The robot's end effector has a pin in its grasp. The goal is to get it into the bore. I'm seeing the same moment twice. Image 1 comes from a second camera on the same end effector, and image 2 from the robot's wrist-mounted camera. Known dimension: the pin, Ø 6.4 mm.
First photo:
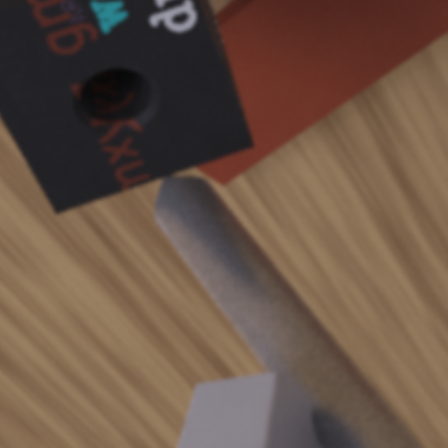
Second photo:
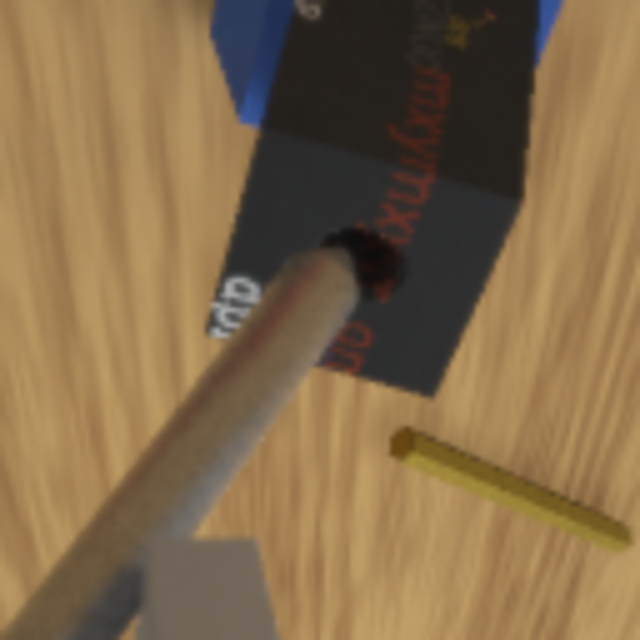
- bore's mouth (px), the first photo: (117, 100)
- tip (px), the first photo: (168, 182)
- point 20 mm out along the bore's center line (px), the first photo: (144, 240)
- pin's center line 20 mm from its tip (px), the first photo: (258, 299)
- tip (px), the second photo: (341, 254)
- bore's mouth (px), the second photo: (357, 264)
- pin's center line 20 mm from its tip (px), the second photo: (221, 420)
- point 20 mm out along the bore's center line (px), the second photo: (318, 442)
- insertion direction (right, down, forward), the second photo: [0.29, -0.71, 0.64]
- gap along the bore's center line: 6.4 mm
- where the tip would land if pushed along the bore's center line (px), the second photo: (353, 201)
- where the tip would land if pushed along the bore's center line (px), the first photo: (159, 141)
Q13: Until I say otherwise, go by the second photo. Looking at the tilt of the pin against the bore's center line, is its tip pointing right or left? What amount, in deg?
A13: right, 17°
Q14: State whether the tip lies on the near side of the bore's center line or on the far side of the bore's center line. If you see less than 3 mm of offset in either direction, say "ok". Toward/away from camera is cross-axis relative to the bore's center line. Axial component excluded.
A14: near side
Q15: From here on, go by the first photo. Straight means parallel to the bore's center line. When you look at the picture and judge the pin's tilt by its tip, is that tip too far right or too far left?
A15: The tip is too far left.
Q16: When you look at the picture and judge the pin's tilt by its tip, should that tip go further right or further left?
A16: The tip should go further right.
